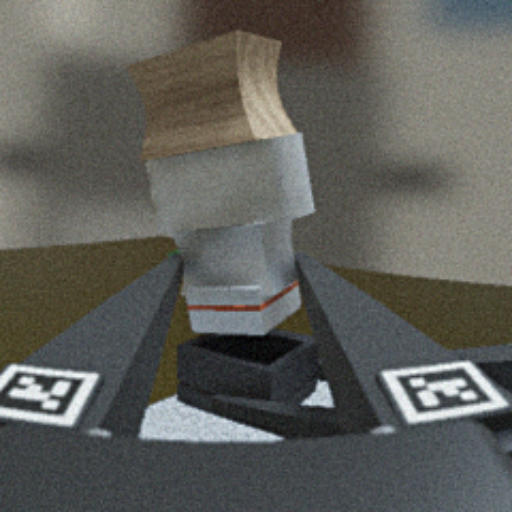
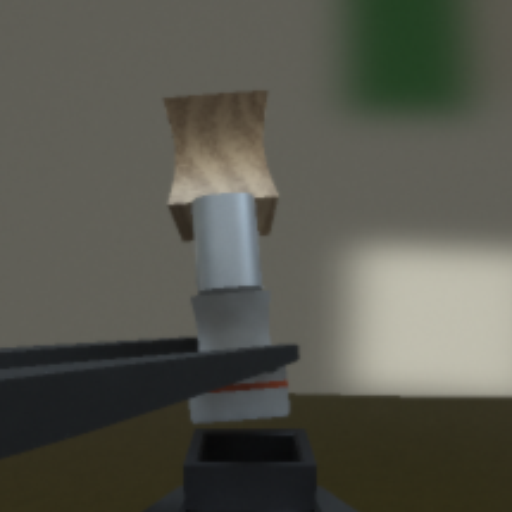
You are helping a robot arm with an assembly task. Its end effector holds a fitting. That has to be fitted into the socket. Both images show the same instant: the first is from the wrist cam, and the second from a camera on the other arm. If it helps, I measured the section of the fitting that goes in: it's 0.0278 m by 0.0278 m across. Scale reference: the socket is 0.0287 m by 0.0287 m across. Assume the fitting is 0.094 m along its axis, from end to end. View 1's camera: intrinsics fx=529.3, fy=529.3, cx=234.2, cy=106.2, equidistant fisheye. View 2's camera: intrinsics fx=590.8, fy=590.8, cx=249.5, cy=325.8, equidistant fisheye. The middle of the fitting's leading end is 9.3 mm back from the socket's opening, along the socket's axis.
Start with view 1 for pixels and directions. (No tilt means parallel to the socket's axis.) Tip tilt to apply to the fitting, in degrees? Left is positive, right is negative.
+12°

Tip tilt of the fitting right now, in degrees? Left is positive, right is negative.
-12°

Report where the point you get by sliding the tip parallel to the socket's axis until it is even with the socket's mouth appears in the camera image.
(247, 345)

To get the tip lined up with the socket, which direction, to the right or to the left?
right

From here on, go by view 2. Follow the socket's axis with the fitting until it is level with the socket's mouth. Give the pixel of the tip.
(240, 445)

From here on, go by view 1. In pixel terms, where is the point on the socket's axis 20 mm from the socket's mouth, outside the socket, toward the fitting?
(253, 289)

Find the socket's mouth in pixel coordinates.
(251, 342)

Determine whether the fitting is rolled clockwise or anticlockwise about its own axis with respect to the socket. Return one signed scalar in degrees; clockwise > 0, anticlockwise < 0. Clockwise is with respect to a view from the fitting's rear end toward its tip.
-2

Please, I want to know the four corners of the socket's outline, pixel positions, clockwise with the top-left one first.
(194, 344), (239, 324), (305, 339), (266, 364)

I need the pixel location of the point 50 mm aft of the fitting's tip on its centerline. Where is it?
(224, 179)

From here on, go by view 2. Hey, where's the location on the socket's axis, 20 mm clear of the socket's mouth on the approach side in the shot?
(250, 382)

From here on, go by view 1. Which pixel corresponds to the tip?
(248, 320)

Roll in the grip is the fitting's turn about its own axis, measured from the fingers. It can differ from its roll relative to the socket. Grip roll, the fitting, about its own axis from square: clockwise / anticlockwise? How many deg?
clockwise, 31°

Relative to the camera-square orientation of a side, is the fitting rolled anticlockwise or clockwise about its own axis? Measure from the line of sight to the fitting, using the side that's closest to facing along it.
clockwise

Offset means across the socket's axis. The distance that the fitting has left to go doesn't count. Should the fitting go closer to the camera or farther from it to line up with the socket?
Farther

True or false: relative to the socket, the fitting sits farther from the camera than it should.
False

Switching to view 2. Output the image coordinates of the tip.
(240, 416)

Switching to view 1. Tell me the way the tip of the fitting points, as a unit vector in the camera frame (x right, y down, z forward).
[0.16, 0.98, -0.11]

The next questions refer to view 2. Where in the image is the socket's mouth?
(250, 445)

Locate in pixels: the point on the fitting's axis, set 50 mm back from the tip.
(227, 254)

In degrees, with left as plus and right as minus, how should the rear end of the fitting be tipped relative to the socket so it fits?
-5°

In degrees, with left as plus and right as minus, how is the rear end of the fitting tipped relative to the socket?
+5°
